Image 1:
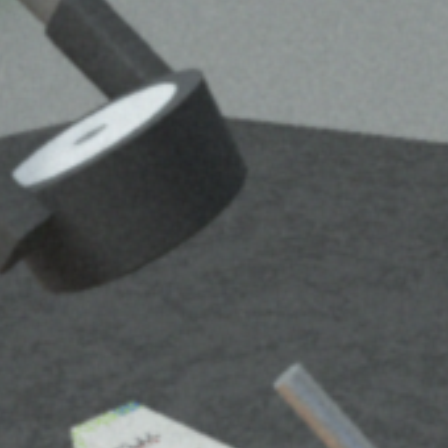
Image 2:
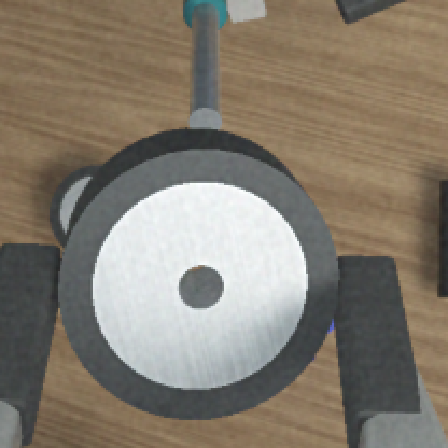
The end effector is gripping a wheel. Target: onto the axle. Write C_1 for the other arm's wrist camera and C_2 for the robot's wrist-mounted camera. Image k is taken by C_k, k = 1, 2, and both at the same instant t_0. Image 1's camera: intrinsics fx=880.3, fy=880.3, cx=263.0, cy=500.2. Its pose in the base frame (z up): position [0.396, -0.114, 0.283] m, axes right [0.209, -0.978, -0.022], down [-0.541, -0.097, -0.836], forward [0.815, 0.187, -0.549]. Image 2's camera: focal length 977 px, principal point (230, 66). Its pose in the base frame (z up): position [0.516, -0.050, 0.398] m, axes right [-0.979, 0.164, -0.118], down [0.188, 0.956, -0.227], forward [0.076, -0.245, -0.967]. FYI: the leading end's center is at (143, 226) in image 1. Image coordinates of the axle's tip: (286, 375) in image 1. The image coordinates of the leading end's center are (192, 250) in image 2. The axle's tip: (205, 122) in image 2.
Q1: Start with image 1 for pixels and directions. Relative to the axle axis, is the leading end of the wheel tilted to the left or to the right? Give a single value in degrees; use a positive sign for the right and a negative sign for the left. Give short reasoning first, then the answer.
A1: Leading end at (143, 226)
10 mm back along its center line: (112, 173)
If it were straight, that would be at (101, 180)
The difference has a component of 13.5 px to the right
At about 6.08 px/mm, that's 13.5 / 6.08 = 2.2 mm
Its rear end leans asin(2.2 / 10) = 13° that way, so its leading end points to the left
Final answer: -13

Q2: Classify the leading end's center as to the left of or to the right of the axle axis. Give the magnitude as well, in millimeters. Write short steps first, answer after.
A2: Leading end at (143, 226), axle at (286, 375)
Gap along the axis ≈ 35.1 mm
Pushed straight on, it lands at (280, 376)
Its miss has a component of 4.7 px to the left
Scale that way ≈ 5.59 px/mm
Offset = 4.7 / 5.59 = 0.8 mm
Final answer: left, 0.8 mm

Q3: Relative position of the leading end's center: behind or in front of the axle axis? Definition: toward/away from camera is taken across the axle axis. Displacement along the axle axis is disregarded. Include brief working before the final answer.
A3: Image 1: leading end at (143, 226), axle at (286, 375)
Image 2: leading end at (192, 250), axle at (205, 122)
Let g be the gap along the axis, d the offset away from image 1's camera, and s the offset to the right in image 1
s ≈ -0.8 mm
In image 1 it looks 35.1 mm out along the axis: 0.98 g + 0.2 d = 35.1
In image 2 it looks -2.0 mm across the axis (right is positive): -0.79 d - 0.61 s = -2.0
Solving: g = 35.2 mm, d = 3.1 mm
Final answer: behind

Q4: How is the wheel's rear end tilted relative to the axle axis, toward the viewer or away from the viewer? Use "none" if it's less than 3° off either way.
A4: toward
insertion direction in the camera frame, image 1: [0.67, 0.69, 0.28]
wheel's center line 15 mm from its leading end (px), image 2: (200, 283)
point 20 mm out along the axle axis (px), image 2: (205, 182)
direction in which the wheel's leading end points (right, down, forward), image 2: [-0.11, -0.13, 0.98]
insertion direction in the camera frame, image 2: [-0.02, -0.47, 0.88]
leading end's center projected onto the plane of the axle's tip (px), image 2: (194, 133)
